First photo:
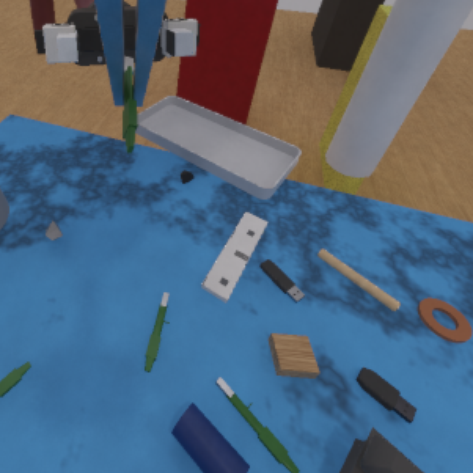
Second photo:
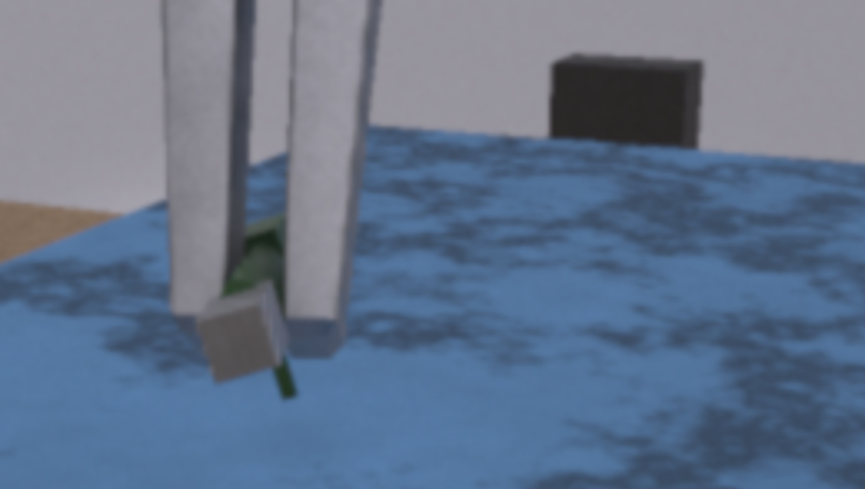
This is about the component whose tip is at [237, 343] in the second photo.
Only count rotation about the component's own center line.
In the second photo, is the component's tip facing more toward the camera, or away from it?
Toward

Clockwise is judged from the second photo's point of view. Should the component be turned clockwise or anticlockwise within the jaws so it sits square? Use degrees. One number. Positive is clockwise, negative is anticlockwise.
18

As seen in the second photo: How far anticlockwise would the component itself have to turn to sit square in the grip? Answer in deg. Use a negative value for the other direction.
-18
